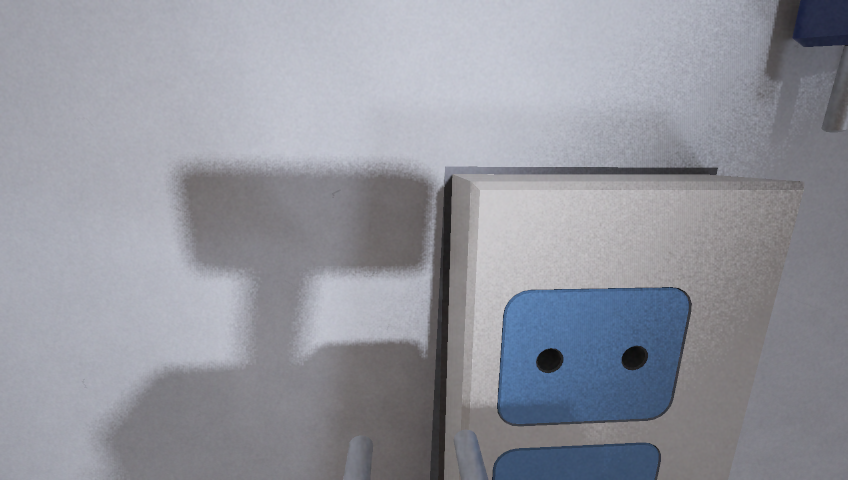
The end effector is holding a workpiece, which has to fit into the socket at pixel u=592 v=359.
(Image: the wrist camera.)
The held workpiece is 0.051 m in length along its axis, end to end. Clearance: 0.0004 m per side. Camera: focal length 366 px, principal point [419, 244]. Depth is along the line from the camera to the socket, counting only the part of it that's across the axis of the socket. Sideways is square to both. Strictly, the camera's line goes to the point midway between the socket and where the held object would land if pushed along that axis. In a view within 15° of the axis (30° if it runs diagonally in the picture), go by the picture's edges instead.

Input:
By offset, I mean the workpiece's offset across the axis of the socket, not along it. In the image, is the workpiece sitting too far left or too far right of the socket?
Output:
Left
